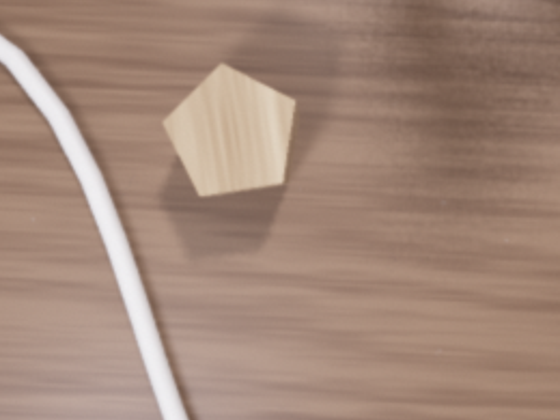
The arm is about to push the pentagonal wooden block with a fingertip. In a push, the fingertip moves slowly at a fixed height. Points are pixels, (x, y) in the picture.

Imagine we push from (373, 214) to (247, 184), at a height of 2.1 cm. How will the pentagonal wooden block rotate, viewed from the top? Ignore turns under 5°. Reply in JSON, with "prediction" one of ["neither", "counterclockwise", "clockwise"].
{"prediction": "clockwise"}
